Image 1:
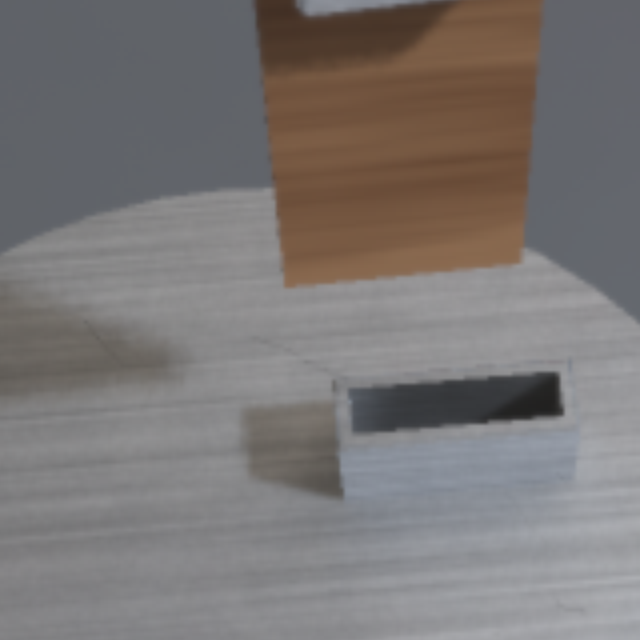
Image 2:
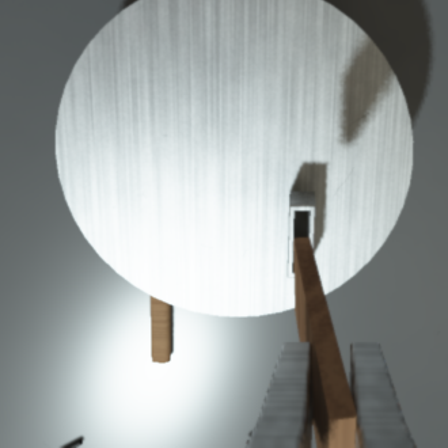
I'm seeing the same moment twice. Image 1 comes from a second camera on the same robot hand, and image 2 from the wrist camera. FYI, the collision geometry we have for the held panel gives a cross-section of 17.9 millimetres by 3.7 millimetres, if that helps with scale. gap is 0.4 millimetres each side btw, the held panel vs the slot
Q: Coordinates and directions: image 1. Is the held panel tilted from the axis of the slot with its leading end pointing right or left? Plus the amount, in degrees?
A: 1 deg left

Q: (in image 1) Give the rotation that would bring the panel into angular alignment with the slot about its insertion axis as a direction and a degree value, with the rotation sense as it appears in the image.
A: clockwise 3 deg

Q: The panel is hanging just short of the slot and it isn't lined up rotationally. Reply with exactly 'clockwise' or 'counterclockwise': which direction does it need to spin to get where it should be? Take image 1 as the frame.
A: clockwise

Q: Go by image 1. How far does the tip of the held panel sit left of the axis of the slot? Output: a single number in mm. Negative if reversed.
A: +4.1

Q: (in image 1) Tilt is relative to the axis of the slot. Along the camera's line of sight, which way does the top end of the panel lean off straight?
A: Away from the camera
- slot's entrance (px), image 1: (455, 402)
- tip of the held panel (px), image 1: (400, 258)
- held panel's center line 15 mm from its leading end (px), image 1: (399, 119)
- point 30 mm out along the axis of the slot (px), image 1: (455, 209)
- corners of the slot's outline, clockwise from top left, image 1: (347, 389), (558, 370), (564, 416), (351, 434)
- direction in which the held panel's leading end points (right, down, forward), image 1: [-0.03, 0.45, 0.89]
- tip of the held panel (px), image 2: (301, 273)
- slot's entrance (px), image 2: (301, 242)
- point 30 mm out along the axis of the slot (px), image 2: (301, 303)
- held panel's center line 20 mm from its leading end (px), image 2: (313, 328)
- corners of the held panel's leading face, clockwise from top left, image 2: (293, 237), (309, 236), (310, 306), (294, 308)
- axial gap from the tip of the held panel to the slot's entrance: 24.2 mm
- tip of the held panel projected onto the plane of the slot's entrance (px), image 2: (301, 228)
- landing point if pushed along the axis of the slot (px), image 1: (409, 407)

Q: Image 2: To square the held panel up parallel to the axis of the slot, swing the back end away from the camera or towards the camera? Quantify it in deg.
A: 2 deg towards

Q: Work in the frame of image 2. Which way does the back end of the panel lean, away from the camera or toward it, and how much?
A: Away from the camera, 2 degrees.

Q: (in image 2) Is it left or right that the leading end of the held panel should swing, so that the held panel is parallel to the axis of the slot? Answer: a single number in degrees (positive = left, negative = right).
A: -6
